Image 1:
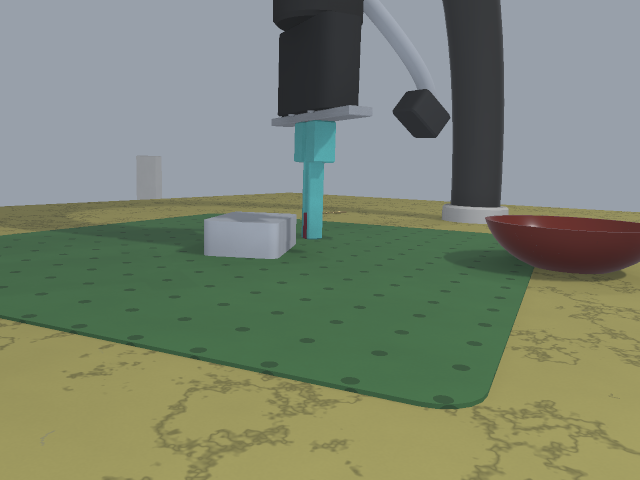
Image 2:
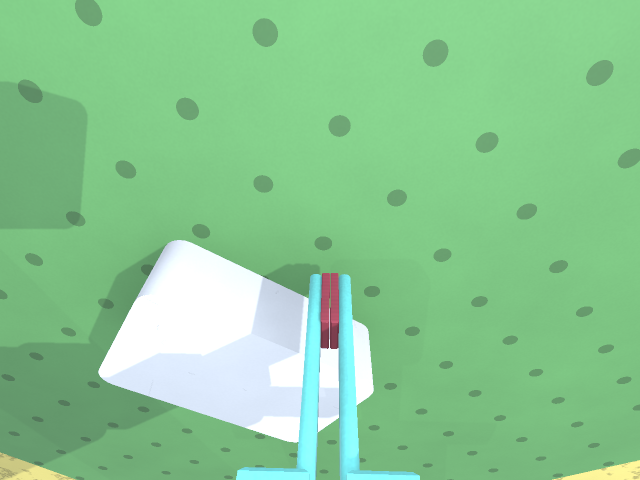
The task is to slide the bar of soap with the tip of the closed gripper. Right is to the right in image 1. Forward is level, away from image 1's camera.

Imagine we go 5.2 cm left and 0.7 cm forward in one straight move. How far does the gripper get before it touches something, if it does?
About 1.2 cm
